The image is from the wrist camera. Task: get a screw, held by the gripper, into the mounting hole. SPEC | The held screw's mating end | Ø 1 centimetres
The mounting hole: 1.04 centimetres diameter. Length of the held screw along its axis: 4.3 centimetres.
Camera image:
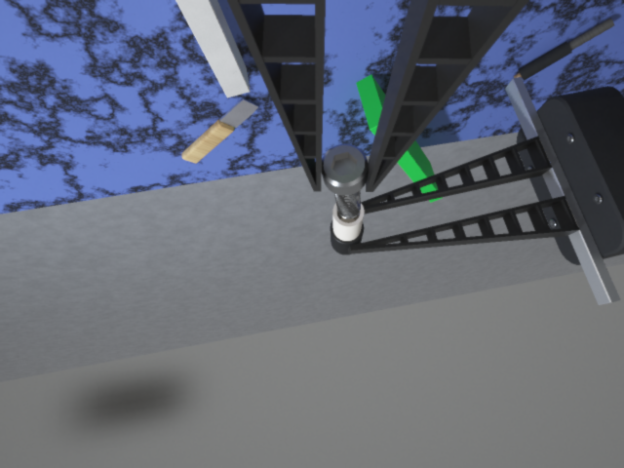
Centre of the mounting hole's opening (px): (348, 211)
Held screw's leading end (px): (349, 208)
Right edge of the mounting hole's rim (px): (360, 212)
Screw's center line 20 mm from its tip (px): (347, 190)
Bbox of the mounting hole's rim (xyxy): [336, 200, 360, 222]
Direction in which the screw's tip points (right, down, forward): [0.11, 0.29, 0.95]
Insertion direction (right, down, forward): [0.05, 0.27, 0.96]
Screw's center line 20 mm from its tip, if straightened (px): (350, 191)
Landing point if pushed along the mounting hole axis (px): (348, 214)
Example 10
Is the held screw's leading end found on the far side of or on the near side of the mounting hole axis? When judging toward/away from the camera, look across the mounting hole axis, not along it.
Near side
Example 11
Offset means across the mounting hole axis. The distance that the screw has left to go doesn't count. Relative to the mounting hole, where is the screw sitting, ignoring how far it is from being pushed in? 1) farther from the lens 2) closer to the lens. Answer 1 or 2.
2
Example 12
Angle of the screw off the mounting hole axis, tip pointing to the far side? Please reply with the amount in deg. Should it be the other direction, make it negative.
-0.8
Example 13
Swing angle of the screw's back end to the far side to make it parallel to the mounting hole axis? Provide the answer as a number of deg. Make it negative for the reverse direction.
-0.8
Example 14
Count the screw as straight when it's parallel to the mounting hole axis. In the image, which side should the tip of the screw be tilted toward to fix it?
Left
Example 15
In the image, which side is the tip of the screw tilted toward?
Right
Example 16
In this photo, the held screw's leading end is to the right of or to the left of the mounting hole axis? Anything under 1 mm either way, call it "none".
none
